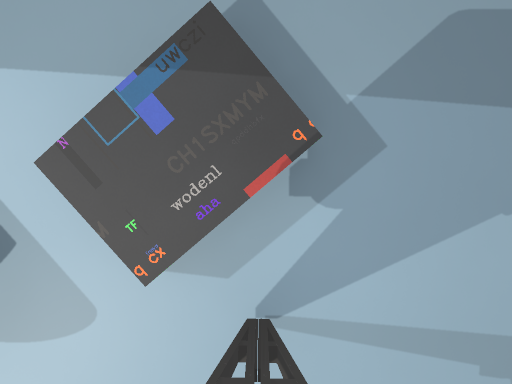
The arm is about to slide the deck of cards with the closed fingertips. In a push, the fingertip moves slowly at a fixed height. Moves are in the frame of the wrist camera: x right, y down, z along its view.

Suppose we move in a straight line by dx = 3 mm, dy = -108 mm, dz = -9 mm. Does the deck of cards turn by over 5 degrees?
Yes.

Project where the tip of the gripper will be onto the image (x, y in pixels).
(266, 79)

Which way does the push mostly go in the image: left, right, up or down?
up

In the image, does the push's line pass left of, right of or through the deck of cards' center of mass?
Right of it
